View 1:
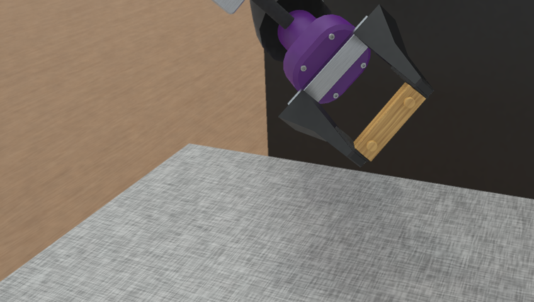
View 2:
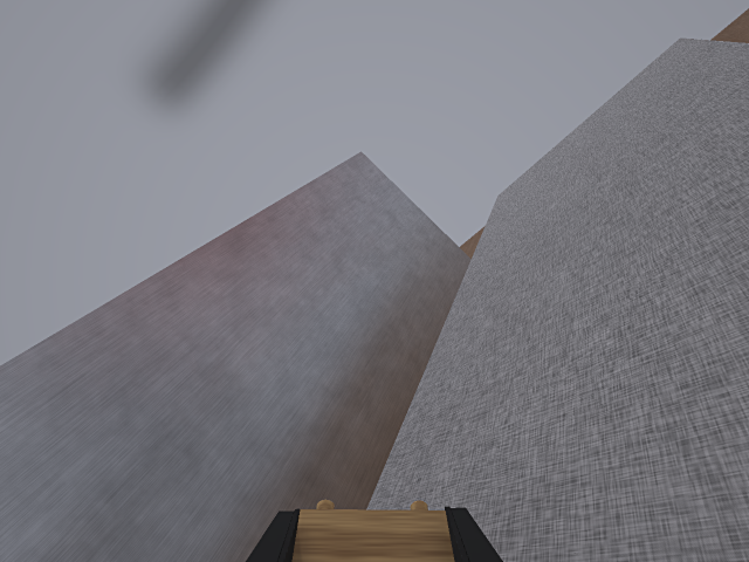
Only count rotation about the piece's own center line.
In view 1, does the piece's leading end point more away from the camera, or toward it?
Toward

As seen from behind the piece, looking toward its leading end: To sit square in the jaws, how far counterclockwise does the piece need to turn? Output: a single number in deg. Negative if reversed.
3

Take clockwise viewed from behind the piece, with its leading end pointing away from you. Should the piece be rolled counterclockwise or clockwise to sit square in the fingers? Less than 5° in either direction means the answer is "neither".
neither

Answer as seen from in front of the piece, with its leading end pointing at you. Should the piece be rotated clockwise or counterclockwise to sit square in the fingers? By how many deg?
Clockwise, 3°

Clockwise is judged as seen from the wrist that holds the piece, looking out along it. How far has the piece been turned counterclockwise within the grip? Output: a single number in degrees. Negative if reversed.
-3
